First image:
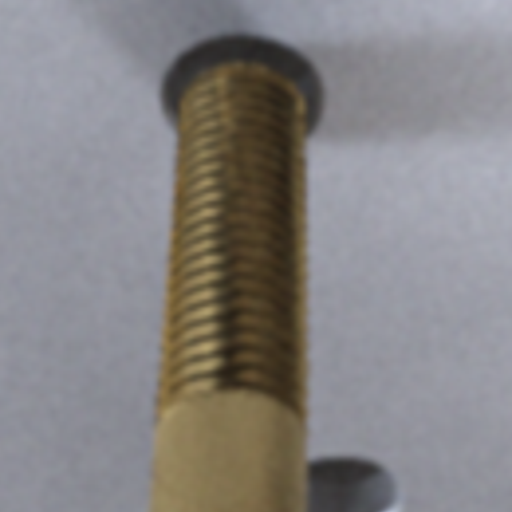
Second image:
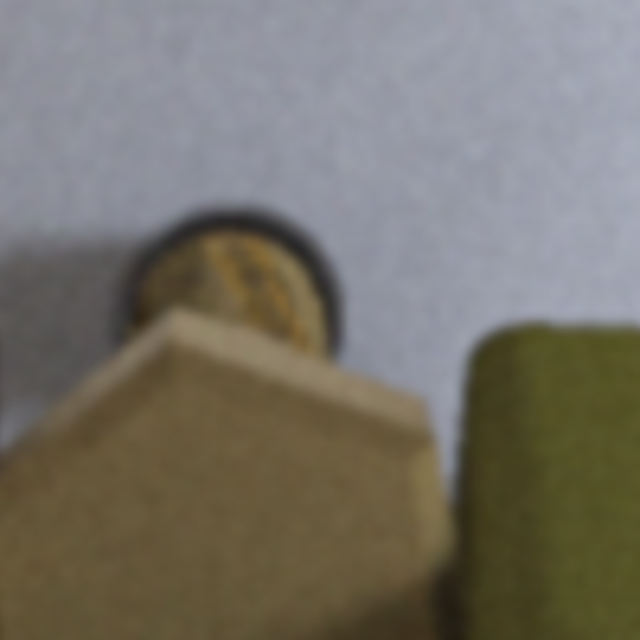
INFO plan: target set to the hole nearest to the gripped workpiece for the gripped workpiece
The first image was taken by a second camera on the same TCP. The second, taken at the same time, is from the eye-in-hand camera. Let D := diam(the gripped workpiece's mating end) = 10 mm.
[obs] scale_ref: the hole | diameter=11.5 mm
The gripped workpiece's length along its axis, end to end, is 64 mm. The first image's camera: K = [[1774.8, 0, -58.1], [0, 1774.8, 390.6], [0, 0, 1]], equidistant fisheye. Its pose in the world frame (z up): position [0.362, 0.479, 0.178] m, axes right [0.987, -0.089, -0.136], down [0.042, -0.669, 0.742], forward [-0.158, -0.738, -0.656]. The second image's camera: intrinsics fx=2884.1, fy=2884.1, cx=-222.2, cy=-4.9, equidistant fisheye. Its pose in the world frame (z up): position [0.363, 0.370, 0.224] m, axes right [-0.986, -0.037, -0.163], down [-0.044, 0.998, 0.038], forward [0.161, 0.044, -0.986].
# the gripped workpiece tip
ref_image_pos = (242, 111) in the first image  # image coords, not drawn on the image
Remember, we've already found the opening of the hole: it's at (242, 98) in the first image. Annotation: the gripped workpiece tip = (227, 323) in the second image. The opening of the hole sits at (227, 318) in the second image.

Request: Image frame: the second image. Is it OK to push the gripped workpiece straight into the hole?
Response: Yes. It's lined up and straight, so push it straight in.
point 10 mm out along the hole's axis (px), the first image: (240, 184)
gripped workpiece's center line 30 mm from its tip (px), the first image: (232, 406)
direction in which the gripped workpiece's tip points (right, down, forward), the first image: [0.14, -0.74, 0.65]
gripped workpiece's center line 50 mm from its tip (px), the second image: (219, 528)
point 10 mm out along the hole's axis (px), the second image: (226, 348)
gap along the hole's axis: 1.5 mm
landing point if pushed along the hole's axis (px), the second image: (228, 318)
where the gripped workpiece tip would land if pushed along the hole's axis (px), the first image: (242, 98)

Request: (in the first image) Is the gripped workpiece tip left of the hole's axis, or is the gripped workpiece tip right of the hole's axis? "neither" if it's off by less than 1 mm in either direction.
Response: neither
